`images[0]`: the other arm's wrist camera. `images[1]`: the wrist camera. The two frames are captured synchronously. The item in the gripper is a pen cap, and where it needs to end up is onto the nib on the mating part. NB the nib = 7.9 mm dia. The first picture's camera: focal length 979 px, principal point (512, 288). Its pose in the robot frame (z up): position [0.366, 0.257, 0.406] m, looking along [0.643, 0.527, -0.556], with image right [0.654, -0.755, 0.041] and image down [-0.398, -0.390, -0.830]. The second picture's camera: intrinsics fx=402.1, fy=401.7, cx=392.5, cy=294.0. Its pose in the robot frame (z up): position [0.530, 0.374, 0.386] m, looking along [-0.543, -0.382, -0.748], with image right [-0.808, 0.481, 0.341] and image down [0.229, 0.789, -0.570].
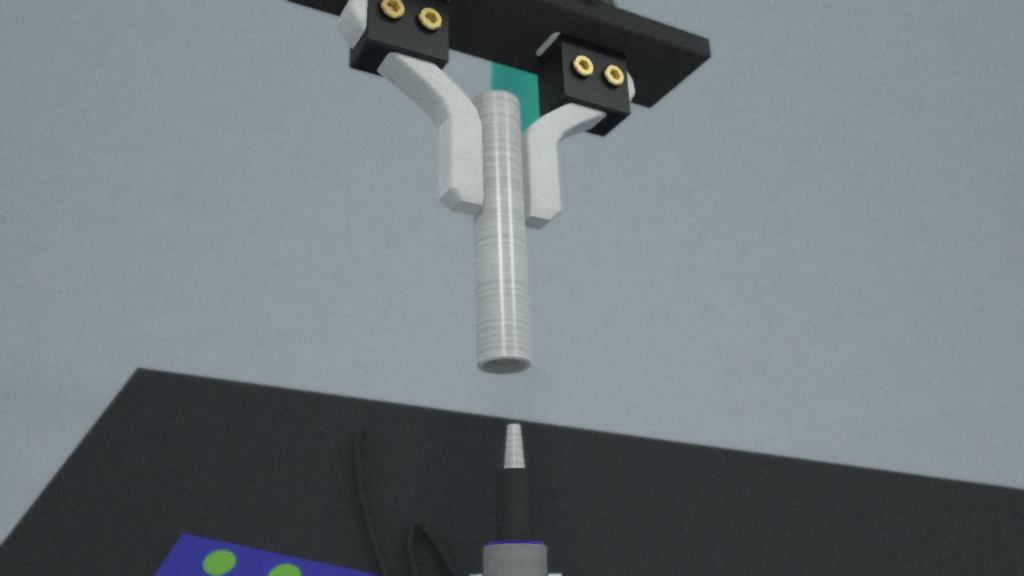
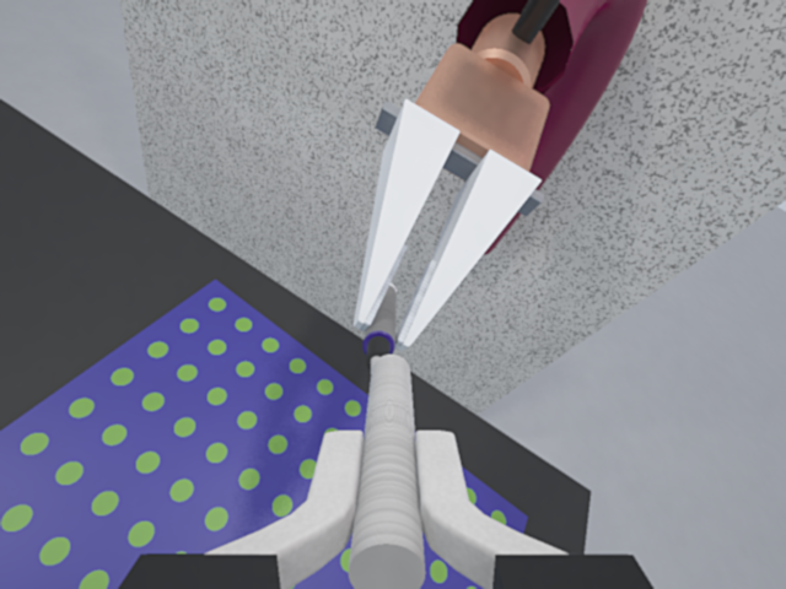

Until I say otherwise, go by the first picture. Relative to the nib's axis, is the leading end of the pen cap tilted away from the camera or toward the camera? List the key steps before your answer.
Leading end at (504, 366)
50 mm back along its center line: (495, 135)
If it were straight, that would be at (502, 131)
The difference has a component of 3.7 px away from the camera
At about 2.47 px/mm, that's 3.7 / 2.47 = 1.5 mm
Its back end leans asin(1.5 / 50) = 2° that way, so its leading end points toward the camera
Final answer: toward
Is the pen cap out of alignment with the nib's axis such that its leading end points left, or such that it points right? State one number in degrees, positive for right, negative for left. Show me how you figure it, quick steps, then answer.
Leading end at (504, 366)
50 mm back along its center line: (495, 135)
If it were straight, that would be at (502, 131)
The difference has a component of 6.8 px left
At about 4.87 px/mm, that's 6.8 / 4.87 = 1.4 mm
Its back end leans asin(1.4 / 50) = 2° that way, so its leading end points right
Final answer: 2
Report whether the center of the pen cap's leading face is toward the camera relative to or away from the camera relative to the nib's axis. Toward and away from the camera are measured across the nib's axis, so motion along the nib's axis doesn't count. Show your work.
The first picture: leading end at (504, 366), nib at (513, 425)
The second picture: leading end at (391, 371), nib at (375, 374)
Let g be the gap along the axis, d the offset away from the first picture's camera, and s the offset to the right in the first picture
s ≈ -1.7 mm
In the first picture it looks 10.9 mm out along the axis: 0.97 g - 0.23 d = 10.9
In the second picture it looks -1.2 mm out along the axis: 0.44 g + 0.84 d - 0.32 s = -1.2
Solving: g = 9.6 mm, d = -7.1 mm
Final answer: toward
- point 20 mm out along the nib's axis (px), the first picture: (512, 325)
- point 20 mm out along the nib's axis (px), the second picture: (370, 409)
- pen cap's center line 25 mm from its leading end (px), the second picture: (389, 427)
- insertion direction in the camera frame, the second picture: [0.02, -0.25, 0.97]
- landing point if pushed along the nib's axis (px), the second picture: (391, 357)
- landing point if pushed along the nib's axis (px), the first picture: (504, 416)
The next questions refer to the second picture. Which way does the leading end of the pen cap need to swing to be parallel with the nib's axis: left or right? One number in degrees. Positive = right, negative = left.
1
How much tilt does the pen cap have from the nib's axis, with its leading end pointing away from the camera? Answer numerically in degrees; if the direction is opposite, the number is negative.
-2
